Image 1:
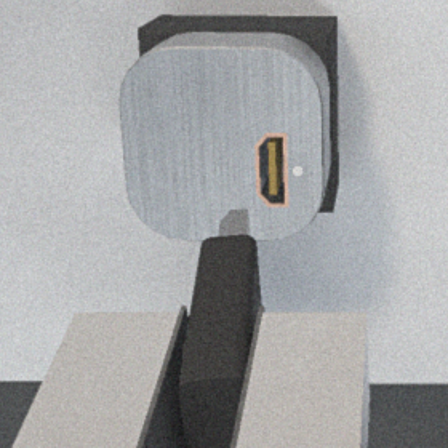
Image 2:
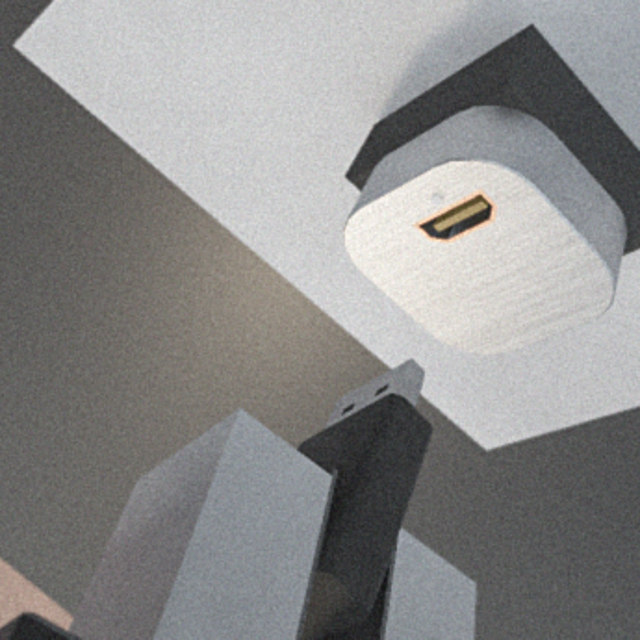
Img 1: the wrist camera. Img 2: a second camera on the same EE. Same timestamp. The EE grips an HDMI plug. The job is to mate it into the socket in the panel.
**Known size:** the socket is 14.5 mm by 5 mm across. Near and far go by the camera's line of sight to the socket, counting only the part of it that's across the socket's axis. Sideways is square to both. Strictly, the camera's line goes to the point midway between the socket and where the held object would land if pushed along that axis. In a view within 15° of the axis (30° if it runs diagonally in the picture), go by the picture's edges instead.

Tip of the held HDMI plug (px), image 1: x=237, y=245
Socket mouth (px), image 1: x=271, y=170
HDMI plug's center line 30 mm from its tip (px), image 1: x=221, y=401
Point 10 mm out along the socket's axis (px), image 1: x=263, y=190
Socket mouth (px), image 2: x=458, y=220
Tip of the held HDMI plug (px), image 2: x=385, y=389
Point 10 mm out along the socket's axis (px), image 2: x=440, y=263
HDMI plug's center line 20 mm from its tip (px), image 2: x=336, y=504
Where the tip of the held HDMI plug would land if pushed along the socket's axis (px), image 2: x=454, y=221
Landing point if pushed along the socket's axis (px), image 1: x=271, y=166

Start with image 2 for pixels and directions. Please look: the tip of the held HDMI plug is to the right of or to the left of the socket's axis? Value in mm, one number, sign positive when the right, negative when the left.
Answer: -0.5

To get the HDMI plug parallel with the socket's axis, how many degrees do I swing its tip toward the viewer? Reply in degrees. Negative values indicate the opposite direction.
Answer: 14

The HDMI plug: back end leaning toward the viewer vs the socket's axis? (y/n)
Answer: Yes
